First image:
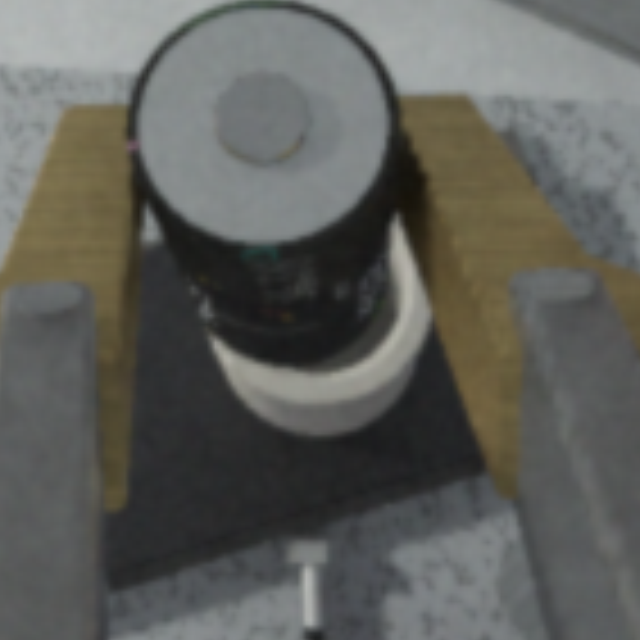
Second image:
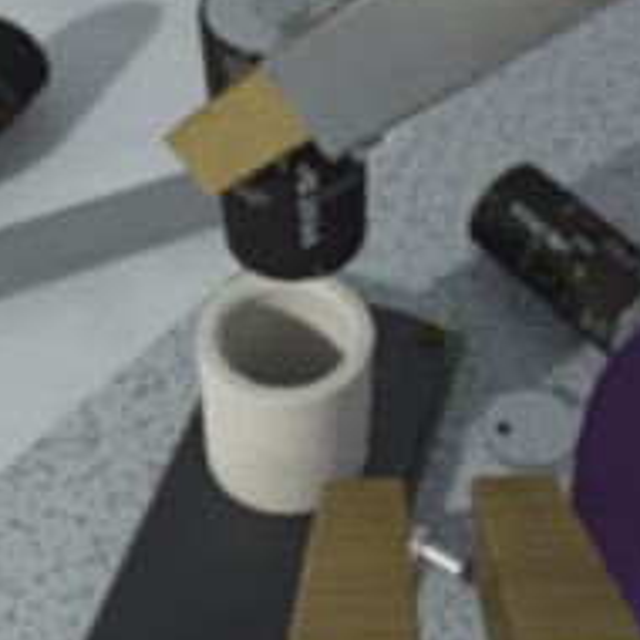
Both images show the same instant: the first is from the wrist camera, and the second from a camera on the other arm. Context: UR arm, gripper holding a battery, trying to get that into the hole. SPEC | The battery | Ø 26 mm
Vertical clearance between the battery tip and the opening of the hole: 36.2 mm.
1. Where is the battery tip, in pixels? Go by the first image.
[285, 262]

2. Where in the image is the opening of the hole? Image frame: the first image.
[315, 280]

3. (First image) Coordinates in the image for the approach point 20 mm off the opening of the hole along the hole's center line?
[314, 249]

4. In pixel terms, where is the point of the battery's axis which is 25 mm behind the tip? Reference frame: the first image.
[275, 202]

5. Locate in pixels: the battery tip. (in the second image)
[296, 231]

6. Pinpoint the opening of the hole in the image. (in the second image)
[285, 331]

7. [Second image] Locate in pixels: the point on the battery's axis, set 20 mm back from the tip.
[290, 149]

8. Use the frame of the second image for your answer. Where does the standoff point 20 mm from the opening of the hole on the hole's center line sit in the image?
[284, 266]

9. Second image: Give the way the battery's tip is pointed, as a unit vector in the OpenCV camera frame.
[0.03, 0.66, 0.75]

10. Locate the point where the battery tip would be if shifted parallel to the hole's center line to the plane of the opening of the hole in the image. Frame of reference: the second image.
[297, 354]

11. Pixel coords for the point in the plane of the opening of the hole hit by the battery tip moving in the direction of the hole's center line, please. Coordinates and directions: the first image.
[292, 317]

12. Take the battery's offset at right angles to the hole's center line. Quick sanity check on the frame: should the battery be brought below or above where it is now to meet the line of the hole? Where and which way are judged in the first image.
Above

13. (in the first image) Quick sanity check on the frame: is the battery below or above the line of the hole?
Below

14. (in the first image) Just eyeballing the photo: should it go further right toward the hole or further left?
It should go further right.

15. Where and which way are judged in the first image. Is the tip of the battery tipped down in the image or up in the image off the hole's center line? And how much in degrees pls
2° down

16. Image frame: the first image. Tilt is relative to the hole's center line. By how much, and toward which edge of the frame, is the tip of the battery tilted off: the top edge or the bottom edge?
2° toward the bottom edge

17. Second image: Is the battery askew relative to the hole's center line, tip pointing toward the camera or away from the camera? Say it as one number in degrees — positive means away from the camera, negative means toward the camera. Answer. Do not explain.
-1
